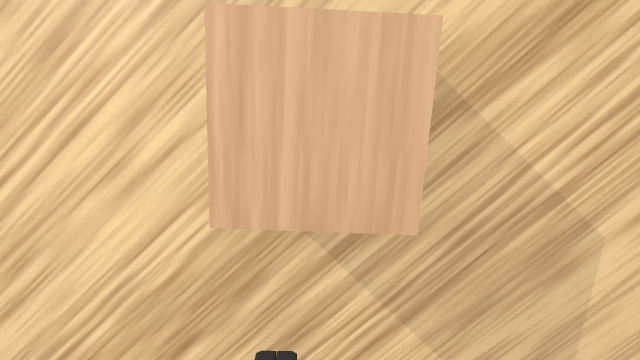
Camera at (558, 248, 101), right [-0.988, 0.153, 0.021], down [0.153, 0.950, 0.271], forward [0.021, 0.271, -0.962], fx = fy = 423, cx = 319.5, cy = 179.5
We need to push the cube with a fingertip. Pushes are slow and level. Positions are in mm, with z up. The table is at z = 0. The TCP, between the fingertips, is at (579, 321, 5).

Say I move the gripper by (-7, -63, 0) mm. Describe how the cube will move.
It slides, and turns clockwise by about 20° (seen from above).

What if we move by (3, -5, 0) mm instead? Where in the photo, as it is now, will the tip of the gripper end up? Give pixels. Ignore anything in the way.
(261, 342)

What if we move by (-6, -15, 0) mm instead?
(287, 303)
